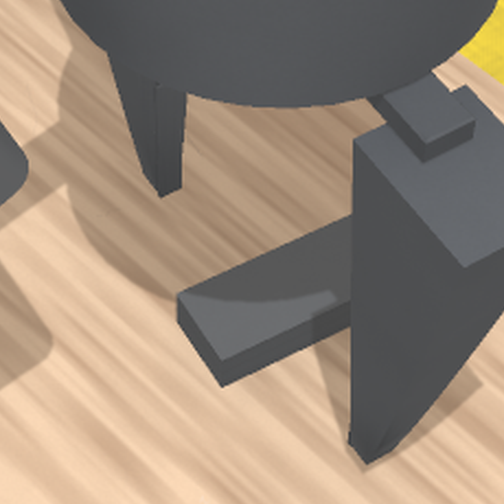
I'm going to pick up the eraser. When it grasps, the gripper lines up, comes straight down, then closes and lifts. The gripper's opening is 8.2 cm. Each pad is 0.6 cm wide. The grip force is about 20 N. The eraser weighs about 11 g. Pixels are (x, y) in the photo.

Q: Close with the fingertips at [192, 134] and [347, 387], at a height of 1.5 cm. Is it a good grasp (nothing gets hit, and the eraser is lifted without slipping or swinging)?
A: No.
